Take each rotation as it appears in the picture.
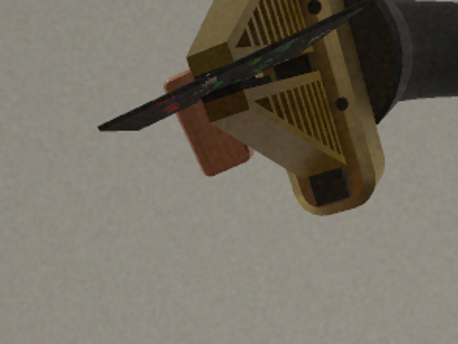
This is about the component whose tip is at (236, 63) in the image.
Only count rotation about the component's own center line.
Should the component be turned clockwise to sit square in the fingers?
yes
